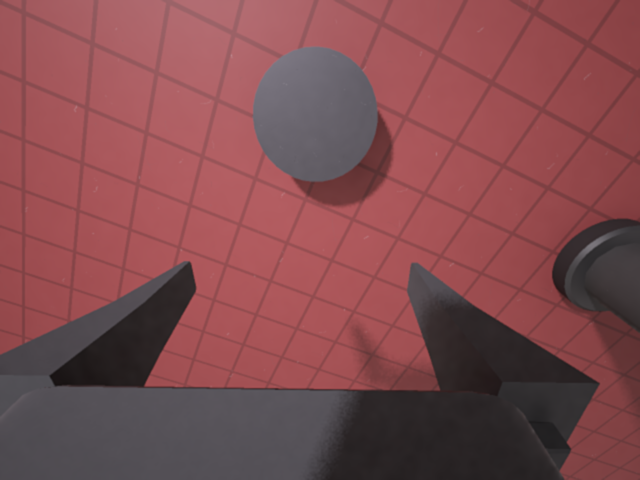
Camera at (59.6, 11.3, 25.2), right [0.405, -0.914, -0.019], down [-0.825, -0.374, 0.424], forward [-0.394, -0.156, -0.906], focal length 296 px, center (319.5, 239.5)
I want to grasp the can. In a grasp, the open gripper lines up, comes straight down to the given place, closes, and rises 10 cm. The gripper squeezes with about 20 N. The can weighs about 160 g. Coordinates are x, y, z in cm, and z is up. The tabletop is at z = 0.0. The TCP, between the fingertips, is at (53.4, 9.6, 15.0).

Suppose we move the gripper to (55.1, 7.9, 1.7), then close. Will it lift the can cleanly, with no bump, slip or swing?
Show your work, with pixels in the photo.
Open fingertips: (287, 177) and (396, 177)
Their height above the table: 1.7 cm
Way in: a finger hits the can at (284, 172).
Answer: No

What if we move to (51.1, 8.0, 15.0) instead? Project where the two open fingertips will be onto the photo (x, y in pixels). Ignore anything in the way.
(216, 327) and (413, 329)

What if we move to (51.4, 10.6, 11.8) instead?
(190, 265) and (355, 266)
